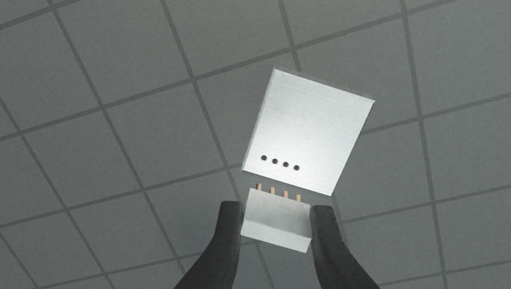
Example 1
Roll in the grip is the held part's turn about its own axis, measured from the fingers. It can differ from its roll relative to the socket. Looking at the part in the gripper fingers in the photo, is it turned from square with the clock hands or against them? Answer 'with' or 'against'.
with
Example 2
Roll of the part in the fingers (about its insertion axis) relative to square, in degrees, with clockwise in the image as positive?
13°
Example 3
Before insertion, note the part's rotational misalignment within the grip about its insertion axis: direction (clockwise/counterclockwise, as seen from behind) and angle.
Clockwise, 13°
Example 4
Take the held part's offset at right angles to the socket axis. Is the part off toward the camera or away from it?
toward
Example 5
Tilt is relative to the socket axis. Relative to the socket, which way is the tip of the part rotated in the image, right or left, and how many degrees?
Right, 2 degrees
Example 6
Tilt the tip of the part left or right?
Left
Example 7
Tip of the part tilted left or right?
Right
